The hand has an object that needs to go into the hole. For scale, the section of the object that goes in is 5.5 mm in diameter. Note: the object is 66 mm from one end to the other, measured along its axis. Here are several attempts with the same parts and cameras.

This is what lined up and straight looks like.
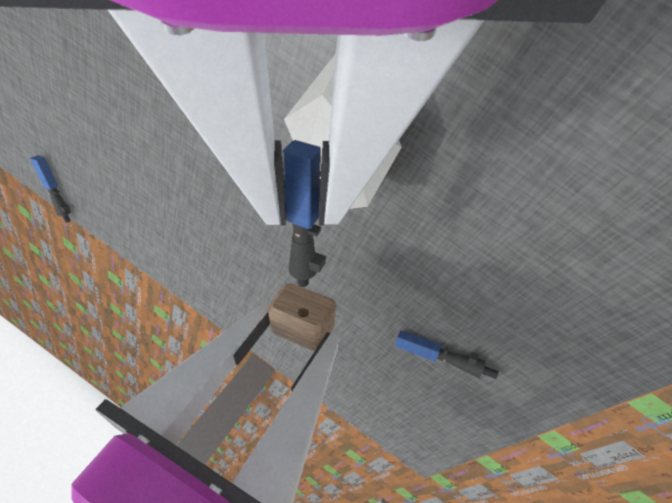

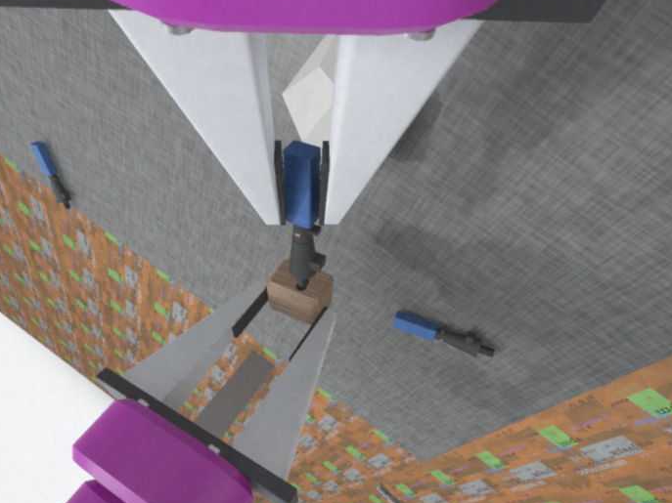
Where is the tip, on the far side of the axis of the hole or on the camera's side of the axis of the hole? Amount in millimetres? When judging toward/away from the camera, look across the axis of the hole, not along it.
camera's side, 11 mm
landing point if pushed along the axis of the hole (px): [303, 303]

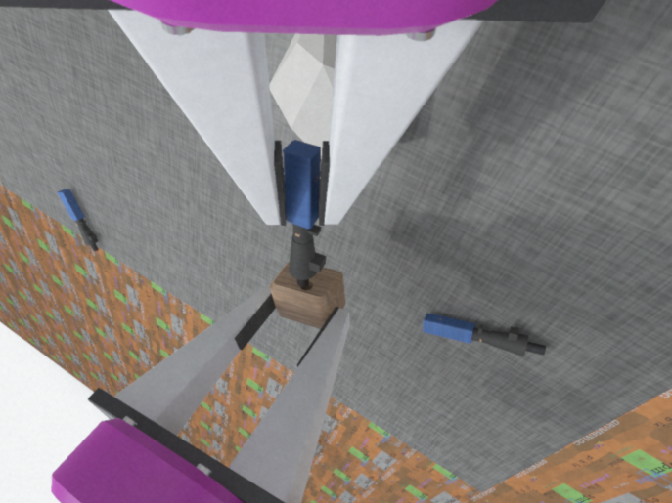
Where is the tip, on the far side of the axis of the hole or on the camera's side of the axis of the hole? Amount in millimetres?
0 mm
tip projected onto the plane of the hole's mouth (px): [303, 285]

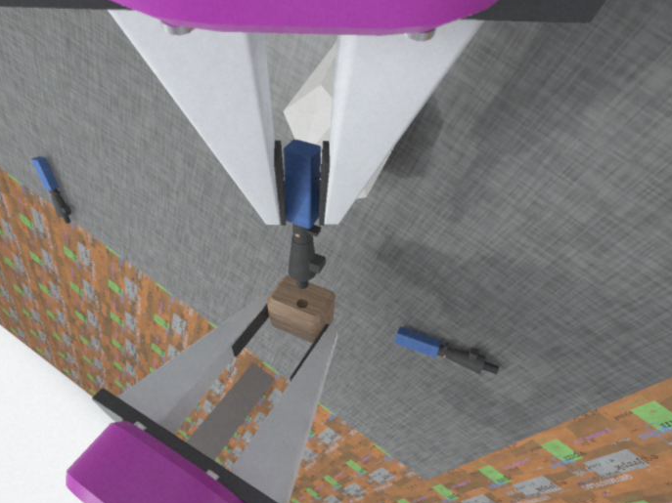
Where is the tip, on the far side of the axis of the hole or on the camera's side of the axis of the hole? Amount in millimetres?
camera's side, 5 mm
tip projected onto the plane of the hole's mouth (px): [302, 311]

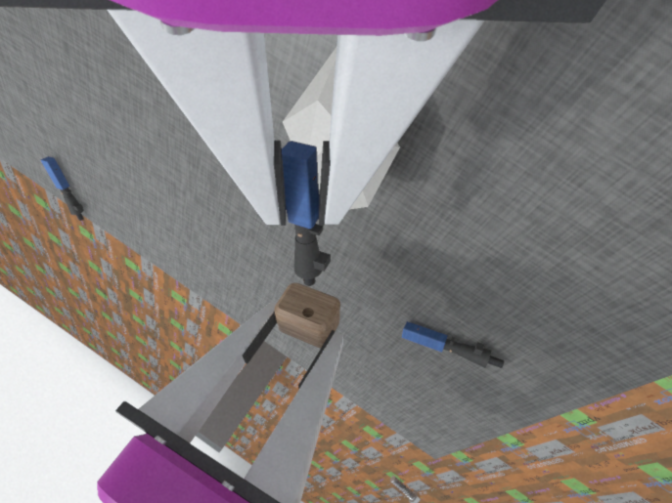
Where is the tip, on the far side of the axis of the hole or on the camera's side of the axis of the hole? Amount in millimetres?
camera's side, 1 mm
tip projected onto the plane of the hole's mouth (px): [311, 314]

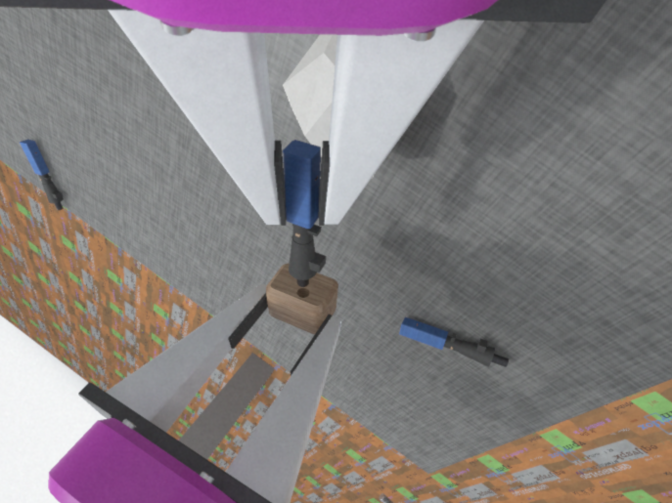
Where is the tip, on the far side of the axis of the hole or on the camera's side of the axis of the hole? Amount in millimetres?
0 mm
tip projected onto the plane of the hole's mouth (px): [303, 292]

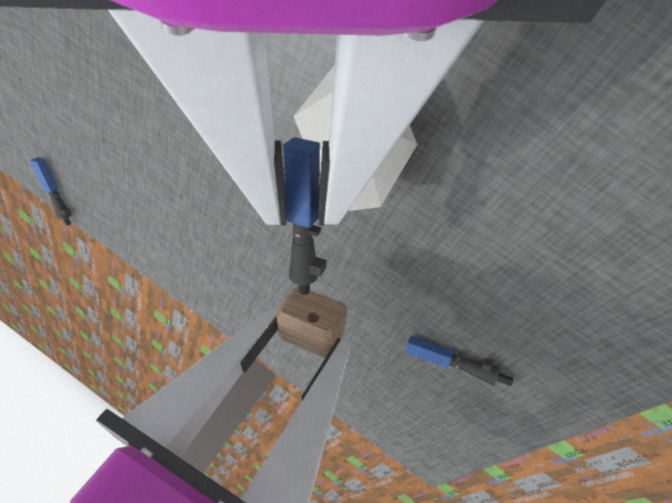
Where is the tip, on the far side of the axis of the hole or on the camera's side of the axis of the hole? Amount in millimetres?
far side, 1 mm
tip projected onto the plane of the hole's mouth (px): [303, 315]

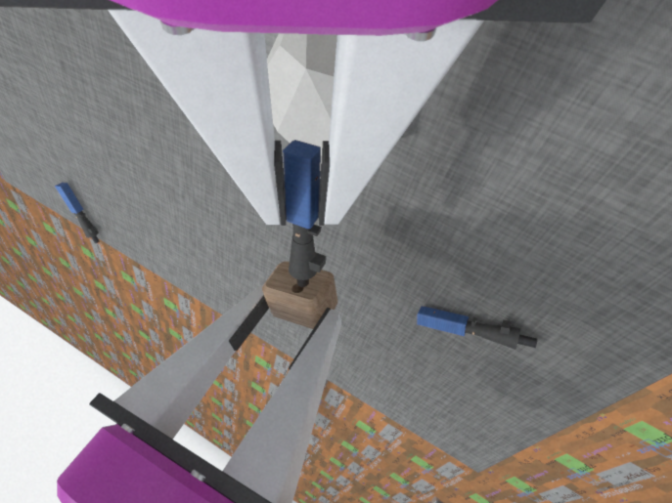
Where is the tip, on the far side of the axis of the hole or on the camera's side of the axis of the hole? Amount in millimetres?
camera's side, 2 mm
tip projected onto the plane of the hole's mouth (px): [304, 288]
